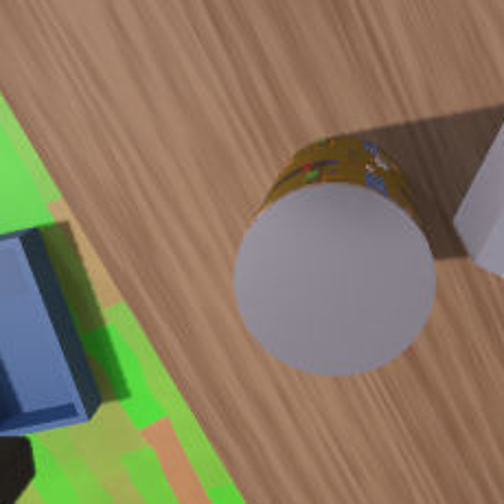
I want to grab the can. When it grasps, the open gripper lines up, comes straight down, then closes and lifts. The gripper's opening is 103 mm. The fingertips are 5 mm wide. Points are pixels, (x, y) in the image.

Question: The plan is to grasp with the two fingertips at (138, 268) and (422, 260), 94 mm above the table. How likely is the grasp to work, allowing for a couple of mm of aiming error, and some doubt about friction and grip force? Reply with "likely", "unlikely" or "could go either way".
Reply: could go either way
